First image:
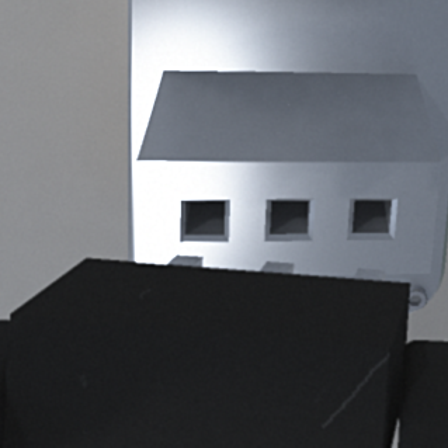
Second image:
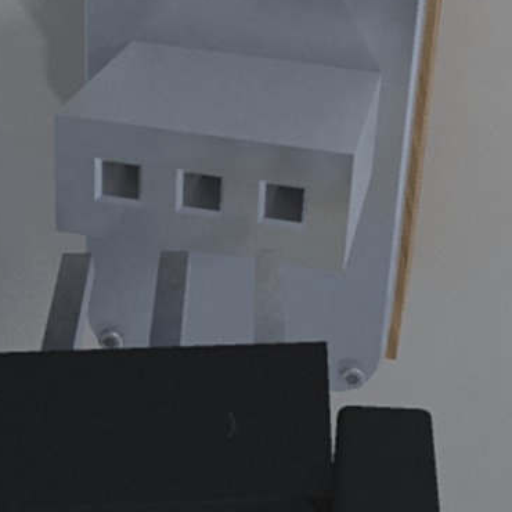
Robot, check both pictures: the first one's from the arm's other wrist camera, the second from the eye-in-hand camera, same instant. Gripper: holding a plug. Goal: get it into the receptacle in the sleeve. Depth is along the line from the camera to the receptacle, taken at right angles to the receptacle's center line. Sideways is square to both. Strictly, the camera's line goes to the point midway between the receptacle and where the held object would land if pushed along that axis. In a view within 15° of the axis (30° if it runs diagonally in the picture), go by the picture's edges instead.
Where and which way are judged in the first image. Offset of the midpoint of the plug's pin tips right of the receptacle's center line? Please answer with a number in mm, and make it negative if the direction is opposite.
-1.3

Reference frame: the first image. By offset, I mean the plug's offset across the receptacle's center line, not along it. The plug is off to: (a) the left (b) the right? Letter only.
a

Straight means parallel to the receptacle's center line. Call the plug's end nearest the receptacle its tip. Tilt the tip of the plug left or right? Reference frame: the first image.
Left

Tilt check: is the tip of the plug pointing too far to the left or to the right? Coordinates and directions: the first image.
right

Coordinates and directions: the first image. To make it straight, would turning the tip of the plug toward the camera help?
Yes

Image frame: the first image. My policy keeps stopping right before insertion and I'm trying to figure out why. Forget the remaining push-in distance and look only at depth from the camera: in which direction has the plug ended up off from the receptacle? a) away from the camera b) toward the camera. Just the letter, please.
b

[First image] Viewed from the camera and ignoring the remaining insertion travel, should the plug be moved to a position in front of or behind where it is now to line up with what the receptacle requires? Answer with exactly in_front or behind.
behind

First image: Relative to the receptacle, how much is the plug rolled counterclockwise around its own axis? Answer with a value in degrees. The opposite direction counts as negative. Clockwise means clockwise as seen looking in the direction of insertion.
1
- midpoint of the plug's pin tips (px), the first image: (279, 276)
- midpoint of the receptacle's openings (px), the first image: (289, 220)
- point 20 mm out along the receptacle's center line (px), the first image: (289, 308)
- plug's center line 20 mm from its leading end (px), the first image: (238, 335)
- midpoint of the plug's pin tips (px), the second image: (175, 260)
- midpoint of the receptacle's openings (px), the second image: (200, 194)
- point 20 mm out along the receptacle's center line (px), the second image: (152, 272)
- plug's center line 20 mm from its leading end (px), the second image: (160, 400)
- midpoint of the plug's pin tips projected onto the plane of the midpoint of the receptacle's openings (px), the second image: (209, 203)
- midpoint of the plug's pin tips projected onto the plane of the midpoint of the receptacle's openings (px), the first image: (280, 212)

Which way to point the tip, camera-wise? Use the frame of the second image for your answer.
Away from the camera.

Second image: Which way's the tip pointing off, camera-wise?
Toward the camera.
